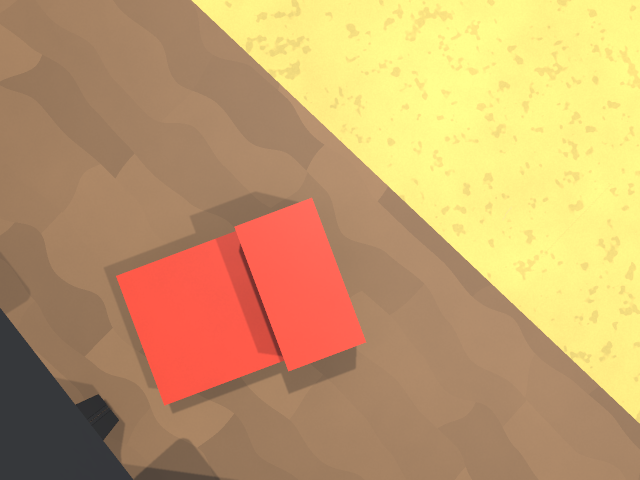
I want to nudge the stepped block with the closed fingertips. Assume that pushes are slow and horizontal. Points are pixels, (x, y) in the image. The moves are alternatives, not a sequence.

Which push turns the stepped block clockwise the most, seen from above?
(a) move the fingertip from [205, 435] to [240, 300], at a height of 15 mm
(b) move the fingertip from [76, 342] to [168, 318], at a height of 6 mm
(a)
